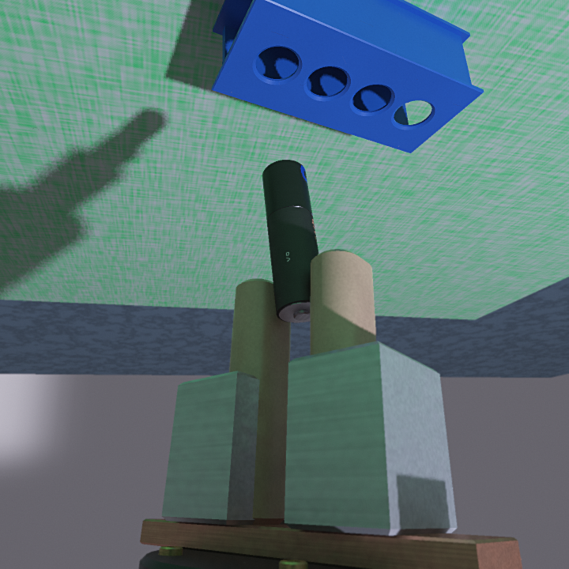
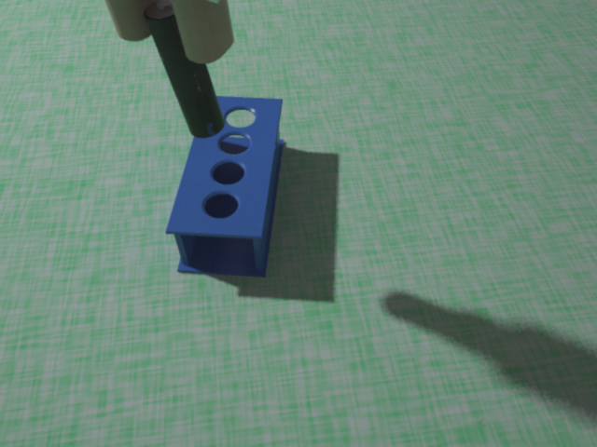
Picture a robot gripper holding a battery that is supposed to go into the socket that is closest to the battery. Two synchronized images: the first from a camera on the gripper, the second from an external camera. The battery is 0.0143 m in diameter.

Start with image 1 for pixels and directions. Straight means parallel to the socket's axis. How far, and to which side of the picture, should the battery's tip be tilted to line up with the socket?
3.8° to the right
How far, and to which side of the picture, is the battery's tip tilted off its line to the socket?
3.8° to the left
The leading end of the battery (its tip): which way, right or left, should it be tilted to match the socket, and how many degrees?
Right, 3.8°
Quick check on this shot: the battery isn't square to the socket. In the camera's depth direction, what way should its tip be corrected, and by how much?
Toward the camera, 7.5°
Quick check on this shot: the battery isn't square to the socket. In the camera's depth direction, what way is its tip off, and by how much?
Away from the camera, 7.5°
